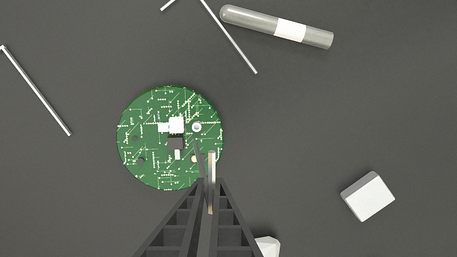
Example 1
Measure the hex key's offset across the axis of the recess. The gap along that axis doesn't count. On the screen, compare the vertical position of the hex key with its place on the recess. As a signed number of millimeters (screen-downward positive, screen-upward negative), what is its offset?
+1.5 mm
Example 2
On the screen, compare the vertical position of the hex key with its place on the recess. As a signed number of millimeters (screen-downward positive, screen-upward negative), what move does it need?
-1.5 mm
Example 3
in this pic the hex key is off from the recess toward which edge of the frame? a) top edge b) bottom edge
b
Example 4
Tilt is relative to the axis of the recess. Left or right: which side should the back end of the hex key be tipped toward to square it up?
Left
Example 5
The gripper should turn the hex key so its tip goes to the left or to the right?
So the tip goes to the right.
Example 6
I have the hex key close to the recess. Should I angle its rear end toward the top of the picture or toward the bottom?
Top
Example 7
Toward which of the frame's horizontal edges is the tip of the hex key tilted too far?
Toward the top edge
